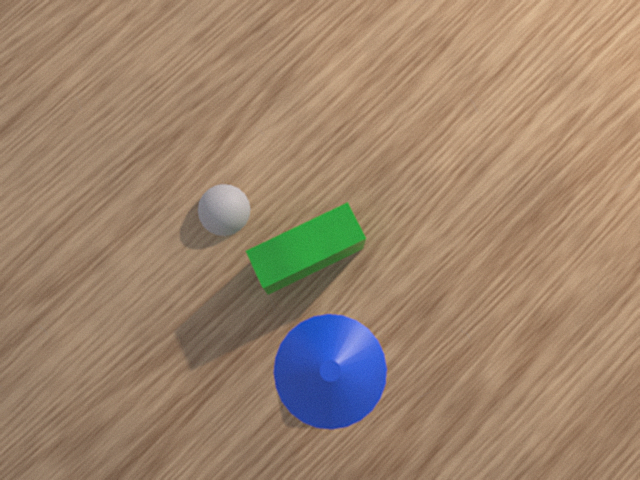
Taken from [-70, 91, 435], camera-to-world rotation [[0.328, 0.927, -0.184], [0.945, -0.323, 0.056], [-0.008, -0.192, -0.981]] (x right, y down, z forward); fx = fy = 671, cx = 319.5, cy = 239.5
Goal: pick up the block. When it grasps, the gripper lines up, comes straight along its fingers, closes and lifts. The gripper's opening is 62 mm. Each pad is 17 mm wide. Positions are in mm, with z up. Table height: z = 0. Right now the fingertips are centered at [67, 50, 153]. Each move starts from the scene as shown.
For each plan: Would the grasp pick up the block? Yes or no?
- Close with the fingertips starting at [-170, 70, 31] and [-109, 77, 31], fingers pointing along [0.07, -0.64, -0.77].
Yes
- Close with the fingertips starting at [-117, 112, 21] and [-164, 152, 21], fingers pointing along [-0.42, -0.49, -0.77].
No
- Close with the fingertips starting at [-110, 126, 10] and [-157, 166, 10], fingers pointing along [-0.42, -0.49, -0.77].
No
